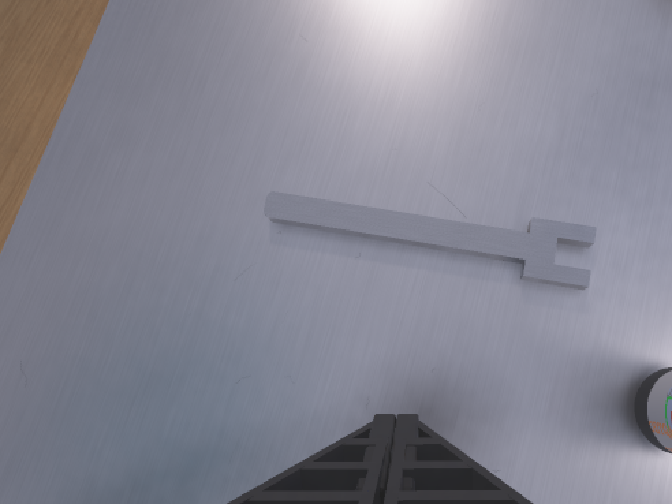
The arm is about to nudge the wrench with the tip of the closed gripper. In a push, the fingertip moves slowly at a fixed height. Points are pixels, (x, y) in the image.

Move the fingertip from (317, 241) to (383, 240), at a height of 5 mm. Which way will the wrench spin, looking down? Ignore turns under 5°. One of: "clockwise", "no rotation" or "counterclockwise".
no rotation
